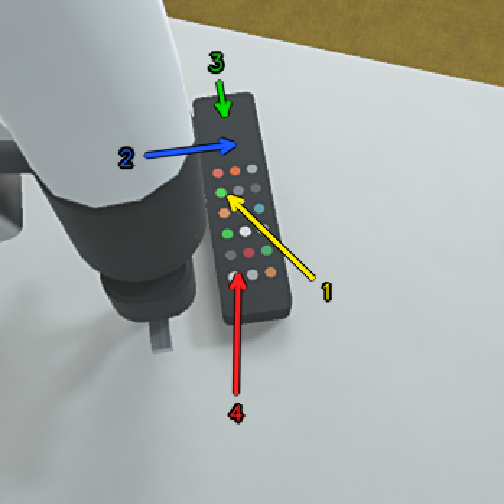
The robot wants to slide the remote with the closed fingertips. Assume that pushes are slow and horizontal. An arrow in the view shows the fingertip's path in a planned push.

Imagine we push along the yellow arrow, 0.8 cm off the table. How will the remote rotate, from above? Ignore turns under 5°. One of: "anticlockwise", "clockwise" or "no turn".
clockwise
